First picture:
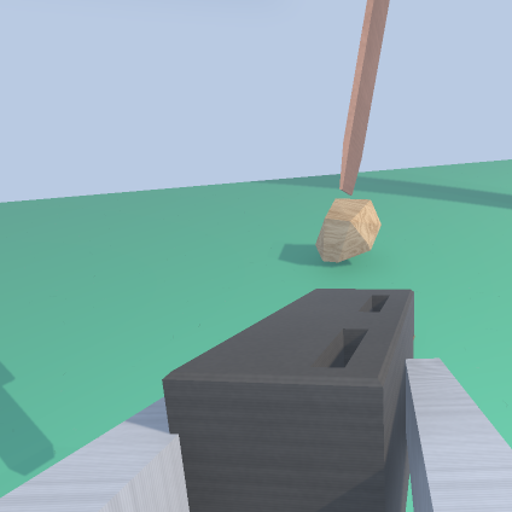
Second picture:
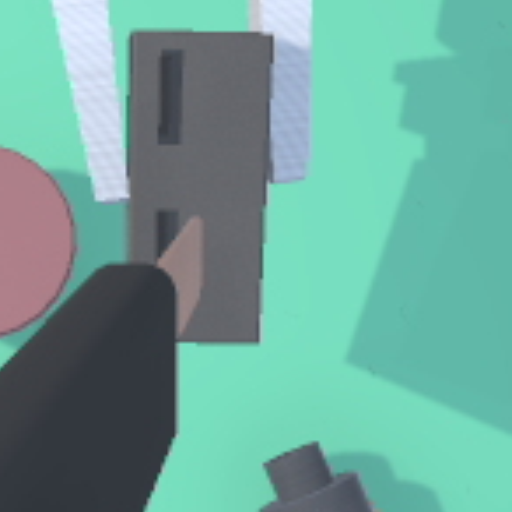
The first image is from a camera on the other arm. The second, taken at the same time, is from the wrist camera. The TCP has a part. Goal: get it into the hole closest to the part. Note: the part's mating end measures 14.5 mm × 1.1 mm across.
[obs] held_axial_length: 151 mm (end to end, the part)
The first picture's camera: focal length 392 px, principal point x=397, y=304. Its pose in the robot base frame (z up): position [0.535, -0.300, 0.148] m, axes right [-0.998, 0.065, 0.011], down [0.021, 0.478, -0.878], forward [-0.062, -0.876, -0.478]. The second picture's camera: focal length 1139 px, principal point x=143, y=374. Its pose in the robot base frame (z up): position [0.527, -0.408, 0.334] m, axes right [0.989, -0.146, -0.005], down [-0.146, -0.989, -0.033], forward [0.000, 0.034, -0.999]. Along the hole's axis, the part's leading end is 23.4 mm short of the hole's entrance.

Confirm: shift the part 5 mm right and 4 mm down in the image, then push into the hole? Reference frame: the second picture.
Not yet. That move goes the wrong way. Tilt the part's rear end 12 degrees right and 3 degrees up in the image, pivoting on its leading end. Move the part 5 mm left and 4 mm down in the image. Then guide it straight in.

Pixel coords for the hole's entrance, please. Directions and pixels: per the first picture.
x=375, y=302

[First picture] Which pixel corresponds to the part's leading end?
x=346, y=192

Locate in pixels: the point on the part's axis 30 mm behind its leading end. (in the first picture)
x=374, y=30

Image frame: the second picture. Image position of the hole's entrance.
x=166, y=254

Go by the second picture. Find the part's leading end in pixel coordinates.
x=200, y=249

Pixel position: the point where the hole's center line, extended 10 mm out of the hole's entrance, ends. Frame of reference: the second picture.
x=169, y=262

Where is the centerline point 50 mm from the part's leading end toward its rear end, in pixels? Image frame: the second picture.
x=157, y=318

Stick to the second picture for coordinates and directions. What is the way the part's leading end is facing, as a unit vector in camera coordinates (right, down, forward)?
[0.17, -0.29, 0.94]

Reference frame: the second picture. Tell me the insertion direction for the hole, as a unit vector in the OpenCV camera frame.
[-0.04, -0.25, 0.97]

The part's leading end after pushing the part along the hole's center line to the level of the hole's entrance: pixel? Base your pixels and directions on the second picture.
x=190, y=232

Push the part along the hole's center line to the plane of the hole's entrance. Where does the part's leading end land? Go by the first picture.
x=350, y=306

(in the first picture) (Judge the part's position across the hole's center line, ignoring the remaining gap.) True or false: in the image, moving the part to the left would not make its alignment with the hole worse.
False

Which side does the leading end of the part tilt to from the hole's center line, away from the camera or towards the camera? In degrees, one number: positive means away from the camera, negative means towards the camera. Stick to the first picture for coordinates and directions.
-1
